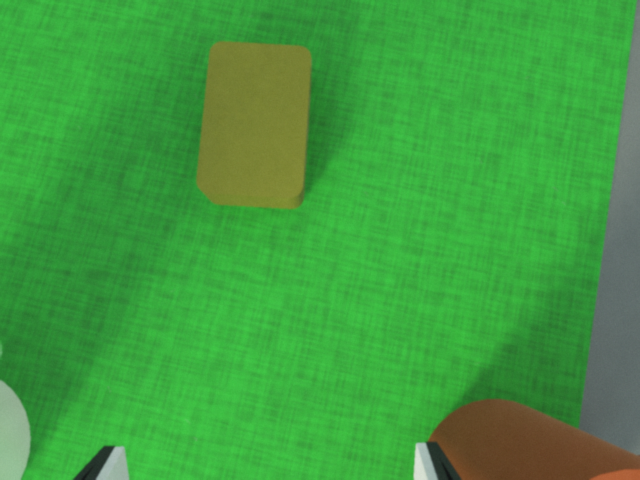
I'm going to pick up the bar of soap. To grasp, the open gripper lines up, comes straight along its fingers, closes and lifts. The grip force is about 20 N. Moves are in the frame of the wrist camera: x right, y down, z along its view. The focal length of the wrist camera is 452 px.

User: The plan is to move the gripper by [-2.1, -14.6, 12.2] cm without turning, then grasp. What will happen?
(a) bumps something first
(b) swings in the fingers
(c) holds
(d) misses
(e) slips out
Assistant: d

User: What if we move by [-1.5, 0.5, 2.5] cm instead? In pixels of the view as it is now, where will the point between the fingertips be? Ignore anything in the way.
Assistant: [228, 436]

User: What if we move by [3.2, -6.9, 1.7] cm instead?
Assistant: [396, 171]
